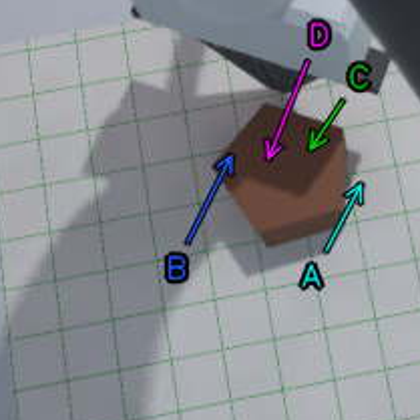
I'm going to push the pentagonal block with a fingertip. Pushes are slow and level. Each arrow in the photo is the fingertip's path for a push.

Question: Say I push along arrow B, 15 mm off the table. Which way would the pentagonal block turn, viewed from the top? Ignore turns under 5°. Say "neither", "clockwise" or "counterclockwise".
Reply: clockwise
